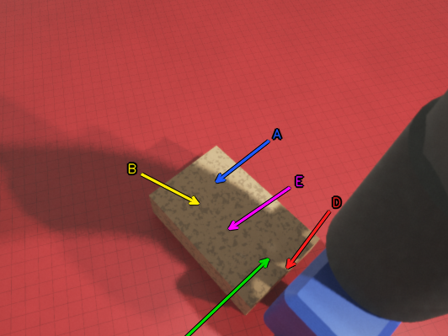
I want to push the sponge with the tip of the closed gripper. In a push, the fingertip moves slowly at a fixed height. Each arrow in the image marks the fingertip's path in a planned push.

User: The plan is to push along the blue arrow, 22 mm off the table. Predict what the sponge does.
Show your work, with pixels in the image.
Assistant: The push goes from (268, 141) to (216, 181).
In the image, it goes mostly left.
The center of mass is at (229, 224). Projected to the push's height, it's at (230, 219).
The push's line passes above the center of mass.
Pushing left, above the center of mass, turns it counterclockwise.
Answer: It slides, and turns counterclockwise by about 20° (seen from above).
